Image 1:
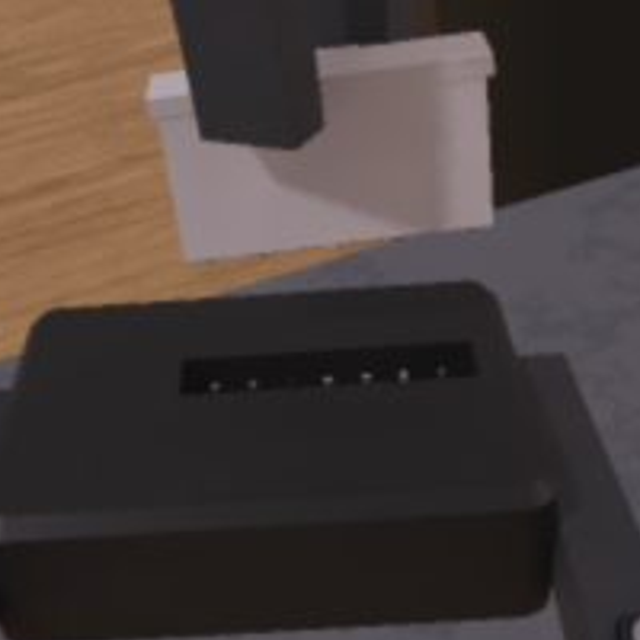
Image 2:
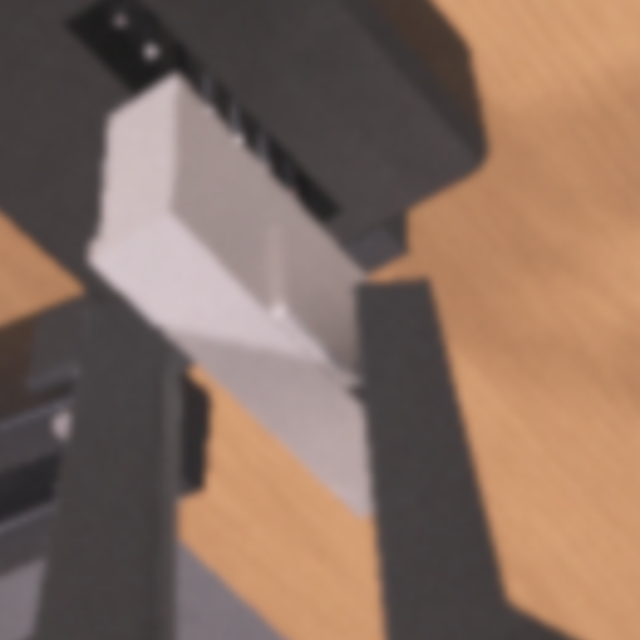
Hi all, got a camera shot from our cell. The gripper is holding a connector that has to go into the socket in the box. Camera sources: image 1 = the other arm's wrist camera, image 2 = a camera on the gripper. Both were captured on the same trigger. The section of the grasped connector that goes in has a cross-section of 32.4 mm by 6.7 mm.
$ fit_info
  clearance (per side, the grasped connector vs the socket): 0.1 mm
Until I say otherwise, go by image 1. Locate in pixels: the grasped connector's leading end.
(336, 231)

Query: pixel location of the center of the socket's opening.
(327, 367)

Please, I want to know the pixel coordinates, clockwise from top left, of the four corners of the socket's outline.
(182, 359), (470, 340), (480, 376), (178, 395)

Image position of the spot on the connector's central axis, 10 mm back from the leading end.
(326, 145)

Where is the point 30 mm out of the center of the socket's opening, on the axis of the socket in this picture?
(312, 115)

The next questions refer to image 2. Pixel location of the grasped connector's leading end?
(265, 221)

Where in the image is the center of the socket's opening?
(209, 121)

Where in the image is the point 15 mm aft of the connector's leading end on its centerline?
(269, 342)

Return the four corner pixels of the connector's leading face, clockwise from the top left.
(110, 115), (176, 72), (408, 319), (344, 354)

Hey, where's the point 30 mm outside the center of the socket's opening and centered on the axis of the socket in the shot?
(214, 364)

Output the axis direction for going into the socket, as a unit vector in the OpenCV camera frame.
[-0.02, -0.66, 0.75]

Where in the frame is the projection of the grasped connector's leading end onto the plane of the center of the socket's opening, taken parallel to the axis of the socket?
(259, 112)

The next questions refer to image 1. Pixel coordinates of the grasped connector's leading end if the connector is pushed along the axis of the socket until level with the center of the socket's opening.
(342, 345)

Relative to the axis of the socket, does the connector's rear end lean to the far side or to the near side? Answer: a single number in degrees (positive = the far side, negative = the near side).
1

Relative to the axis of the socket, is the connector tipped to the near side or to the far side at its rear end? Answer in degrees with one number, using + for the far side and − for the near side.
1

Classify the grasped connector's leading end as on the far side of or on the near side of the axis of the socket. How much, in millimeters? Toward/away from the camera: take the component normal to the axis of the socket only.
Far side, 4.2 mm

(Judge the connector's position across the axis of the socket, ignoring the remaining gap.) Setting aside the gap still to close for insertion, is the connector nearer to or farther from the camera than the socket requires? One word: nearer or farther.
farther

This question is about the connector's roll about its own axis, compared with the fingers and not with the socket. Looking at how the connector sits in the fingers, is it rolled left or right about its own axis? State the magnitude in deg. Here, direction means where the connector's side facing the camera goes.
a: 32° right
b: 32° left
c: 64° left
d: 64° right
a

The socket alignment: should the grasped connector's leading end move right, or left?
Left
